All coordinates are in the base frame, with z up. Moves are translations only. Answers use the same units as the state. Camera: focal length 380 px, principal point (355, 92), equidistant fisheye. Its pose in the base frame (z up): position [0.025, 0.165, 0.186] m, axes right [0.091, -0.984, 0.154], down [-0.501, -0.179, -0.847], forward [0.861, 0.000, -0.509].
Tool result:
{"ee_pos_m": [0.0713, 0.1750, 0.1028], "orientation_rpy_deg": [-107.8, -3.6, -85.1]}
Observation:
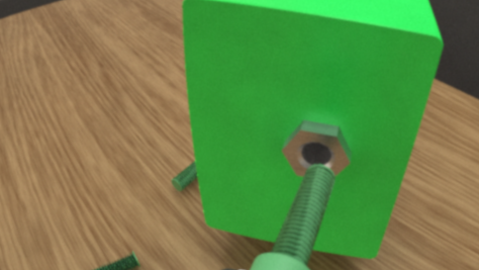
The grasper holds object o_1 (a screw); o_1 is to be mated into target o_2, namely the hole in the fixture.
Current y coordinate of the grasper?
0.1750
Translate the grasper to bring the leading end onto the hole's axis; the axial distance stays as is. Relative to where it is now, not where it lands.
[0.0000, 0.0031, -0.0010]
